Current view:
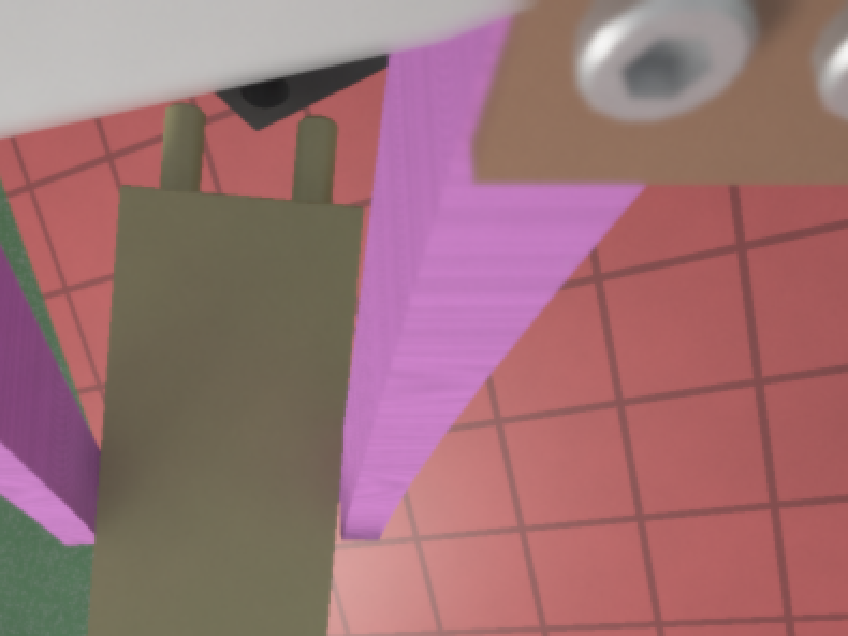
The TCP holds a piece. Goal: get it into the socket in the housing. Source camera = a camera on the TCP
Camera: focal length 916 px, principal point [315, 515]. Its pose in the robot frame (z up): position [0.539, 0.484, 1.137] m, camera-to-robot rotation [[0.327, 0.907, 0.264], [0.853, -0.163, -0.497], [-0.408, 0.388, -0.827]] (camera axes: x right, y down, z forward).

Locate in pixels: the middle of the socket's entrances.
[319, 63]
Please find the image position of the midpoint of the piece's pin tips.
[252, 114]
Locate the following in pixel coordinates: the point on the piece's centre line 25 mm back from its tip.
[236, 310]
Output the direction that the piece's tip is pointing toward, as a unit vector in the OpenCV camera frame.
[0.08, -1.00, -0.05]
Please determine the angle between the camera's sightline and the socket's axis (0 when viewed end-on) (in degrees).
48
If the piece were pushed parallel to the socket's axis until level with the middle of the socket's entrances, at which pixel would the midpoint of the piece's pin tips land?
[252, 82]
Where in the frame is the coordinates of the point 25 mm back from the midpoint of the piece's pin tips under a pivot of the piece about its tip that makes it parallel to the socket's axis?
[252, 287]
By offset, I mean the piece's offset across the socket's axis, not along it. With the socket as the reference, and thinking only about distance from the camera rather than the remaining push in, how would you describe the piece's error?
Further from the camera than the target
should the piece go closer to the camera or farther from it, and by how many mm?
closer to the camera, 3 mm
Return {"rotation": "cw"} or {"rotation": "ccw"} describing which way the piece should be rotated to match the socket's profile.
{"rotation": "ccw"}
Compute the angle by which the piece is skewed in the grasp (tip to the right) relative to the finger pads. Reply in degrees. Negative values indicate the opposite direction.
5
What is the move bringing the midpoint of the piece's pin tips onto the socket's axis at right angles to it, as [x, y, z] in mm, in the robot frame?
[1.1, 9.1, -1.5]
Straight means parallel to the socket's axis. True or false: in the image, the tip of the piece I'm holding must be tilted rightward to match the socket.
False
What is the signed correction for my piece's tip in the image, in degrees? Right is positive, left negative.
-6°
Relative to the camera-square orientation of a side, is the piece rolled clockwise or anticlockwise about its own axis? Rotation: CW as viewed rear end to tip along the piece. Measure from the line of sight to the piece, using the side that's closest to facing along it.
anticlockwise
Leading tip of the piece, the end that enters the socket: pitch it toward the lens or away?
Away
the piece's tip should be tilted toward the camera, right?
no
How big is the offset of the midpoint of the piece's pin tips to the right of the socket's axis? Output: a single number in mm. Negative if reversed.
-9
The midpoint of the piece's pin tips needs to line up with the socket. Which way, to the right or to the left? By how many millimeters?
9 mm right
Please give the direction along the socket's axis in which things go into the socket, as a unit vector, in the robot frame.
[-0.80, 0.00, -0.60]
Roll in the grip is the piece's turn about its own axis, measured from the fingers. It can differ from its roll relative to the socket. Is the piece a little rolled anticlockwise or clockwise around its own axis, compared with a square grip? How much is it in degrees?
1° anticlockwise
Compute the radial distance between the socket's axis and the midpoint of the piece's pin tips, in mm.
9
